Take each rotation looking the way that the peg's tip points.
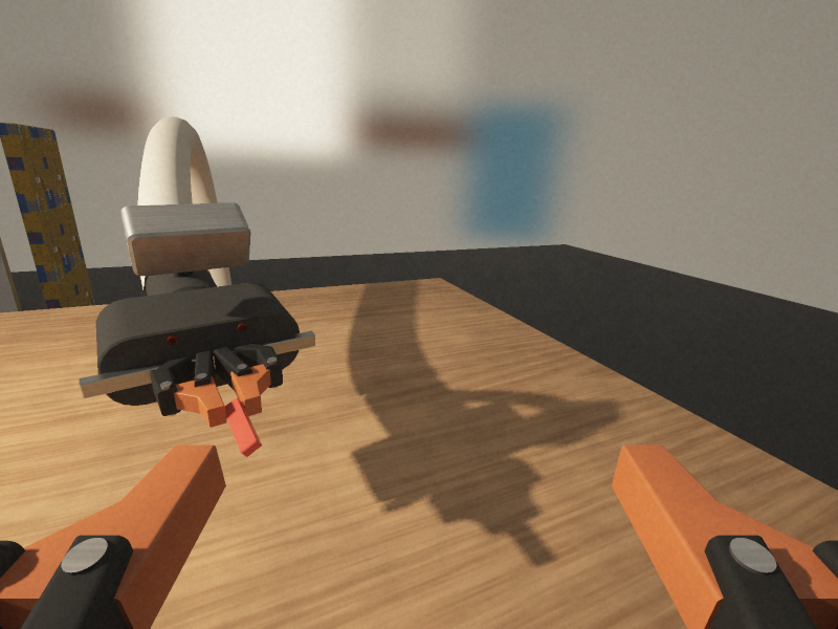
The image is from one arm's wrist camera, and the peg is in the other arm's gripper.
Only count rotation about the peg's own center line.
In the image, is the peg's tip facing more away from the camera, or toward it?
toward
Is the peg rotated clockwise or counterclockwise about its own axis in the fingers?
clockwise
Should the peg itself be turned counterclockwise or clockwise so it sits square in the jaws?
counterclockwise
